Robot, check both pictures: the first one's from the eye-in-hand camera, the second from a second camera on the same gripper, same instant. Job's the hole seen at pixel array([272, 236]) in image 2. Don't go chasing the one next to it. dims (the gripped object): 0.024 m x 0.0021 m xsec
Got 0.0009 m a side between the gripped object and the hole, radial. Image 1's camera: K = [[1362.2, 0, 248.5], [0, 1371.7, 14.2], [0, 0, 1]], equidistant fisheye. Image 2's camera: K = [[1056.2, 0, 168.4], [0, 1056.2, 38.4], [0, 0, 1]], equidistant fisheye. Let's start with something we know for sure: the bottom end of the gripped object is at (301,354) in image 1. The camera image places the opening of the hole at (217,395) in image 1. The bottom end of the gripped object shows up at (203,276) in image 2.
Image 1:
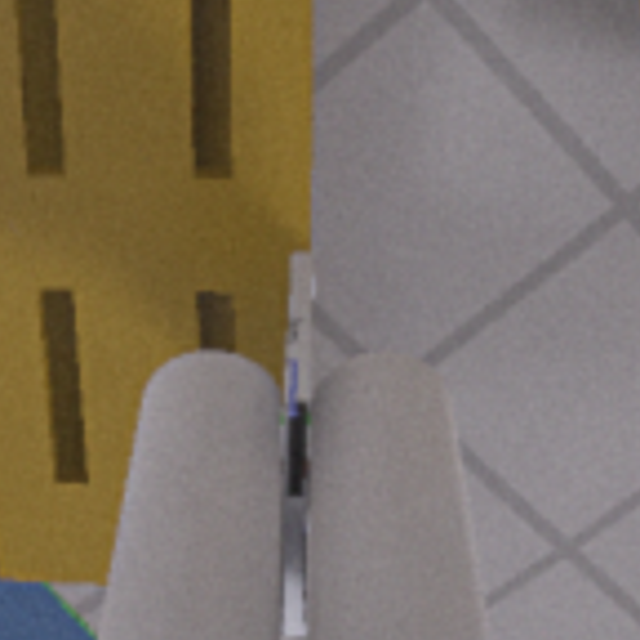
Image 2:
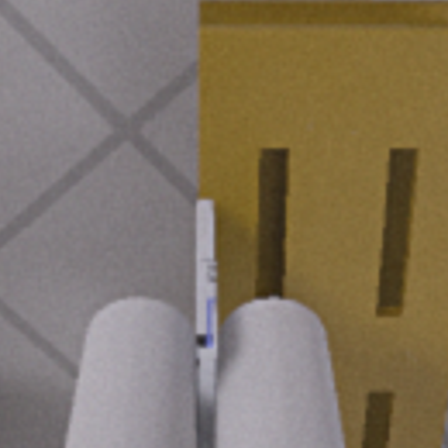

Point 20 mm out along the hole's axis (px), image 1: (205,508)
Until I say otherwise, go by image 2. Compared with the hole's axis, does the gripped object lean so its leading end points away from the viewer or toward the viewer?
Toward
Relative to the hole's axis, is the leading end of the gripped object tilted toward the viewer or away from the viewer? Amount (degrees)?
Toward, 3°
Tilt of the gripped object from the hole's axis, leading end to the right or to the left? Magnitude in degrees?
Left, 1°
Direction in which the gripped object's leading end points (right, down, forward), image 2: [0.02, -0.34, 0.94]
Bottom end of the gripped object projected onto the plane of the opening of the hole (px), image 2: (203,274)
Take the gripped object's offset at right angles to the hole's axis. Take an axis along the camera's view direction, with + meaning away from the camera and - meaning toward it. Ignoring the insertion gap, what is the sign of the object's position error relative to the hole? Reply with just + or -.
+
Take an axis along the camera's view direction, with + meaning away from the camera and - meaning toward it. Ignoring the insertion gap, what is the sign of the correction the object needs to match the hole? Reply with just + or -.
-
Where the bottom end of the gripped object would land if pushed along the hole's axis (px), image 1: (301,350)
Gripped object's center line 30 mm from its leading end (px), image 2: (206,420)
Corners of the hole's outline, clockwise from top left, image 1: (196,291), (234,292), (237,489), (202,488)
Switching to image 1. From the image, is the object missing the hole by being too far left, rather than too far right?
No
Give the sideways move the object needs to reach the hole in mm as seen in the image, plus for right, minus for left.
-8.8 mm
